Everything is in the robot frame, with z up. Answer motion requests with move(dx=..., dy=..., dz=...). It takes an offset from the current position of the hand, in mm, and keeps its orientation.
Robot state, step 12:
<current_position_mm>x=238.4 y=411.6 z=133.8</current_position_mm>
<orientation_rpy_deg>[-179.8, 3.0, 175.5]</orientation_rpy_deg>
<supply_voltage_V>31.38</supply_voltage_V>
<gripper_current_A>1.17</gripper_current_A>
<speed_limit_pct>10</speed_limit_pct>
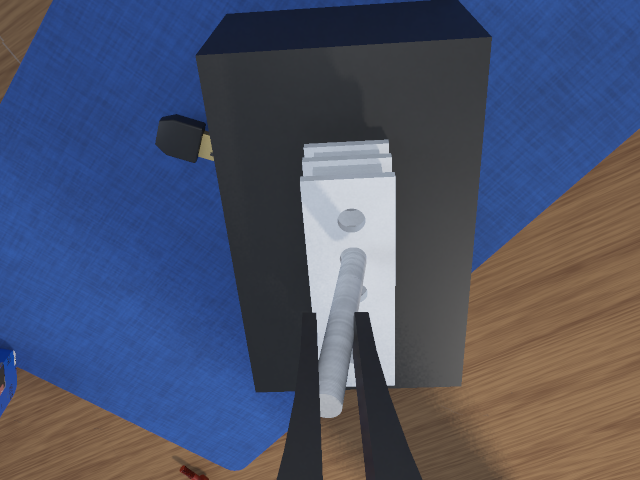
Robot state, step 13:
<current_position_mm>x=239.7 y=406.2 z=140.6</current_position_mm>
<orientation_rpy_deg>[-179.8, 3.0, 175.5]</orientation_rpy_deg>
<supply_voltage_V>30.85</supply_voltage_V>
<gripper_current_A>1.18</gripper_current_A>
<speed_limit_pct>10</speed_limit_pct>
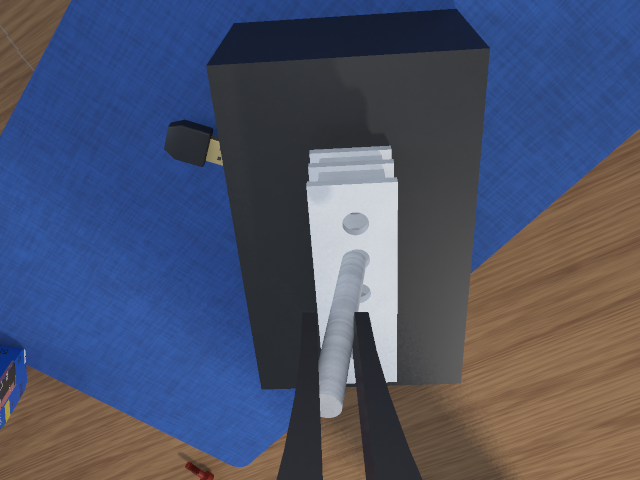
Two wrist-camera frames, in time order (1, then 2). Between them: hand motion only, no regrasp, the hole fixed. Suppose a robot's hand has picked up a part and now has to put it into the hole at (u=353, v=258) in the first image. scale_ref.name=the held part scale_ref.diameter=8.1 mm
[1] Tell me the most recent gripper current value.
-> 1.18 A
